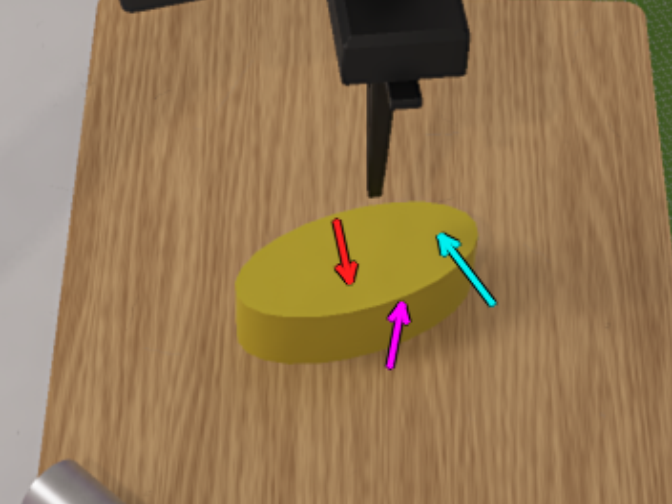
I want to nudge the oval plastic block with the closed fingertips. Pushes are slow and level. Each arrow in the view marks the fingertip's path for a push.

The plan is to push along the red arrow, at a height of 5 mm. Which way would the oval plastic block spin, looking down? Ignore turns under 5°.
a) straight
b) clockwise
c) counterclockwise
a
